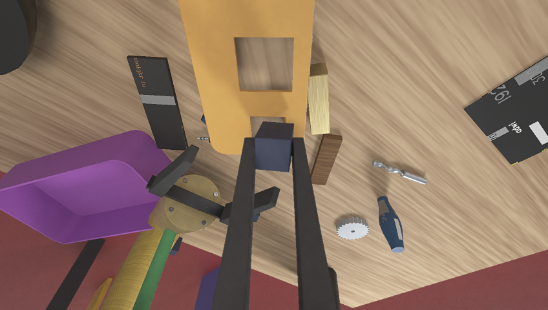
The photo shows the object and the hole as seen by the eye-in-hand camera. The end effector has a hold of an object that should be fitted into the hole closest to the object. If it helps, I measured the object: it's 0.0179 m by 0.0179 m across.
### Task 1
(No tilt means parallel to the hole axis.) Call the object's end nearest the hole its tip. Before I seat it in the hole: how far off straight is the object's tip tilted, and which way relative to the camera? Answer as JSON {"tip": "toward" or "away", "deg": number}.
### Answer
{"tip": "away", "deg": 17}
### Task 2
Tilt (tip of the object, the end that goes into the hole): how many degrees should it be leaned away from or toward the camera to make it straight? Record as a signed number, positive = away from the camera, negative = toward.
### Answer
-17°
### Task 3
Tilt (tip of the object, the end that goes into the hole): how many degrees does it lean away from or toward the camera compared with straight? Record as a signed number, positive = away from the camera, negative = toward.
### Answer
17°
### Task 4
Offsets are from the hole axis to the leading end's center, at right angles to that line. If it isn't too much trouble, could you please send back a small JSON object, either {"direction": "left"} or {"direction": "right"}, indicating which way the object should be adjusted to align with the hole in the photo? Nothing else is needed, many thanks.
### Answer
{"direction": "left"}
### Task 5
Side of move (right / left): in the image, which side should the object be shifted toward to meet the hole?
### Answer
Left
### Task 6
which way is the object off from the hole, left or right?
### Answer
right
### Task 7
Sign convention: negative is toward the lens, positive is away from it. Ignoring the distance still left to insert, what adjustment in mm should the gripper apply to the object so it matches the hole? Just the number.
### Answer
1.5
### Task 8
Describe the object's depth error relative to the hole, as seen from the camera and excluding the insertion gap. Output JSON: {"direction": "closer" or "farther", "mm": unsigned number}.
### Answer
{"direction": "closer", "mm": 1.5}
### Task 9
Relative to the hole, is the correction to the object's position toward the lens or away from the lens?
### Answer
Away from the lens
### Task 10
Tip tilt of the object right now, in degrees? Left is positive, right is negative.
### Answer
-6°
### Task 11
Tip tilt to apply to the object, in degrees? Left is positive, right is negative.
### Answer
+6°
